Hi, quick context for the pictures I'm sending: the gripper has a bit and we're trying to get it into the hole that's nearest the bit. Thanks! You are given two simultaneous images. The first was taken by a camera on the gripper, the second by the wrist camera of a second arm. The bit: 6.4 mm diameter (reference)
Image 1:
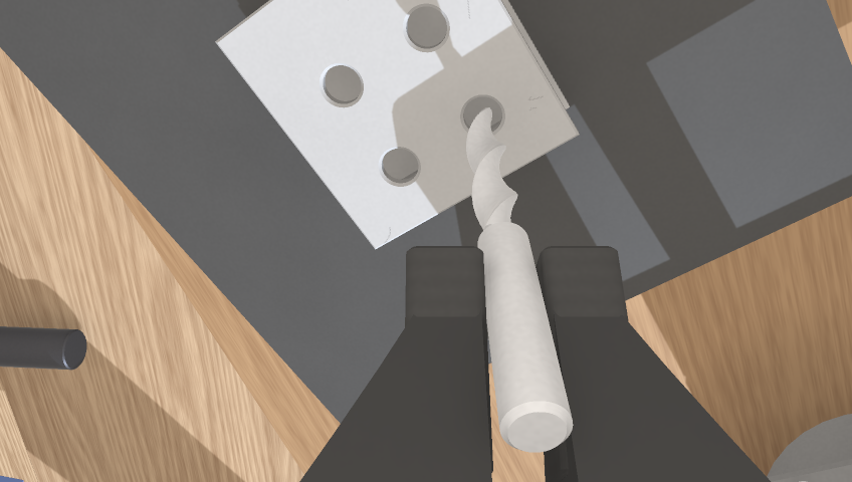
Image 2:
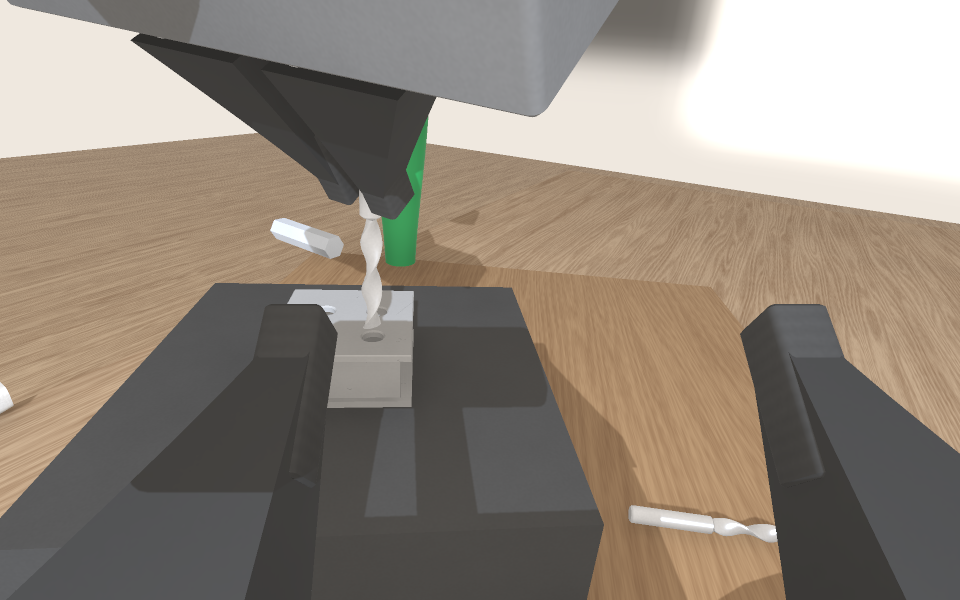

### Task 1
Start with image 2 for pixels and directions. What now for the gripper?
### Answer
Swing the bit's back end 6.6° farther from the camera, pivoting on its leading end. Then push it straight in.
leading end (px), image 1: x=481, y=123
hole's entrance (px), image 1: x=482, y=116
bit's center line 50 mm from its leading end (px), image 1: x=513, y=300
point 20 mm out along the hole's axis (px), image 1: x=481, y=156
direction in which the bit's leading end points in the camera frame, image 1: [0.00, -0.54, 0.84]
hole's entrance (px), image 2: x=372, y=336
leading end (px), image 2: x=372, y=325
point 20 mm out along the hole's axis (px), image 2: x=371, y=279
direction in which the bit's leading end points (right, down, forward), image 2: [-0.10, 0.85, 0.52]
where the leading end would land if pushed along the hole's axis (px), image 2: x=372, y=335
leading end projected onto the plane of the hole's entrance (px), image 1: x=481, y=116
